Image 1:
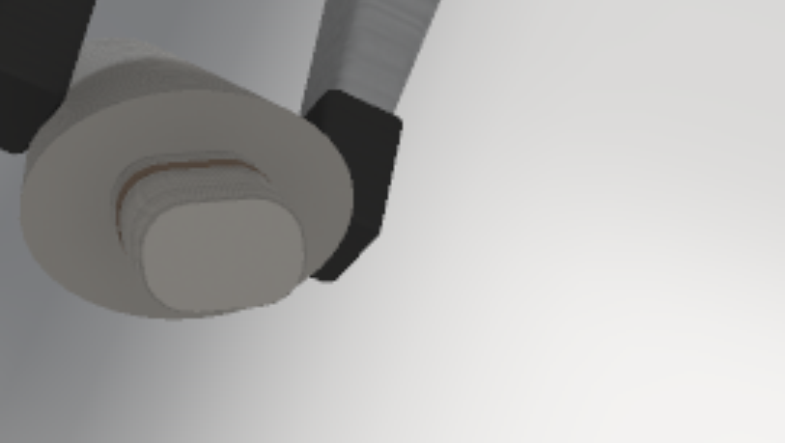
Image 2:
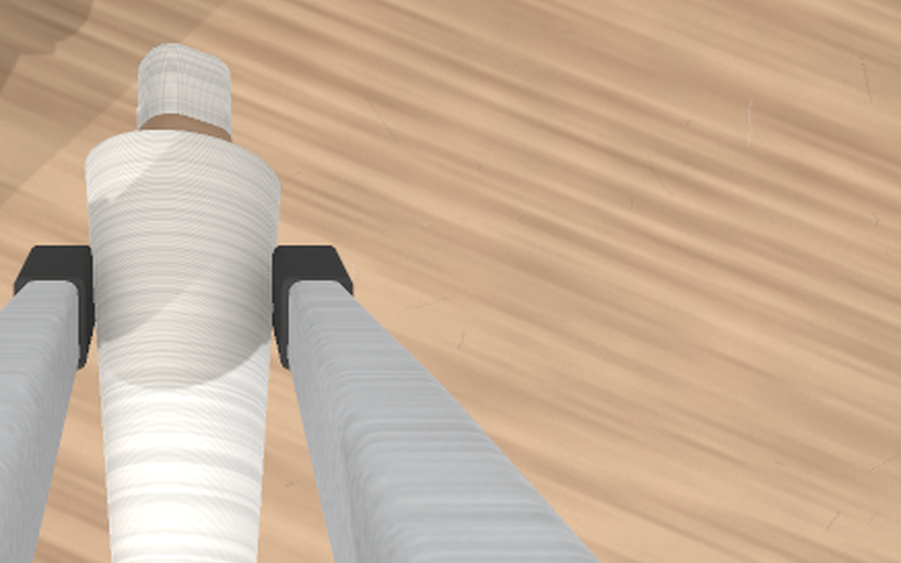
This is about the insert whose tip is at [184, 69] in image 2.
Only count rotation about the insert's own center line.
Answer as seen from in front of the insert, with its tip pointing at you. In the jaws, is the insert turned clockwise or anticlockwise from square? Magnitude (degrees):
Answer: 29° anticlockwise
